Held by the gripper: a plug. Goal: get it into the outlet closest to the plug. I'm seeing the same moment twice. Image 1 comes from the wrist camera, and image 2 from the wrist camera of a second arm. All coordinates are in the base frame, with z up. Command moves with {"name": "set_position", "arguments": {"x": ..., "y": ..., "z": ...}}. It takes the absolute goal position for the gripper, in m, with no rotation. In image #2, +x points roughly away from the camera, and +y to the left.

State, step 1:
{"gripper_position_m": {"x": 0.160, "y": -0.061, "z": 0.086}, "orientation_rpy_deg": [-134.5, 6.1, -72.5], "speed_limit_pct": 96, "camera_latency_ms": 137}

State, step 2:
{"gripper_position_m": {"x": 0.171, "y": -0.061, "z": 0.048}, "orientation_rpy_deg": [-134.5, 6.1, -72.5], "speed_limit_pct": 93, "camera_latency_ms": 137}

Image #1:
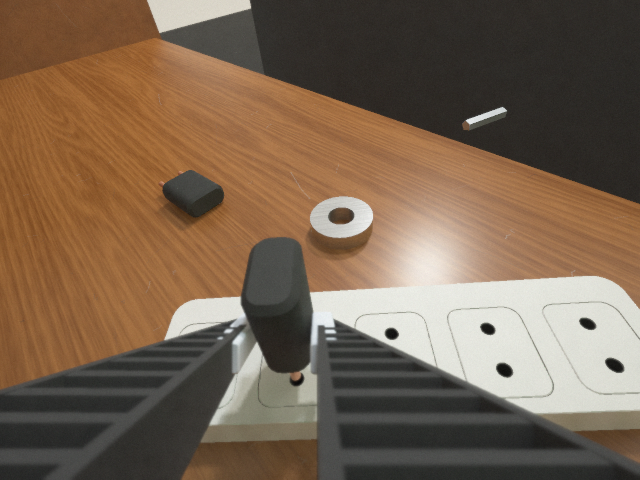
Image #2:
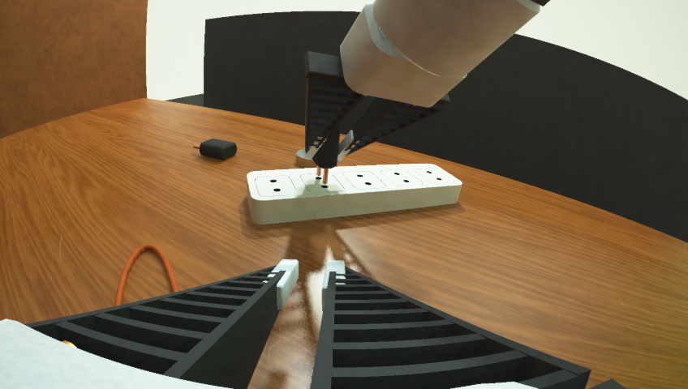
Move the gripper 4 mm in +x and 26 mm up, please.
{"name": "set_position", "arguments": {"x": 0.175, "y": -0.061, "z": 0.074}}
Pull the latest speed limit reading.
93%
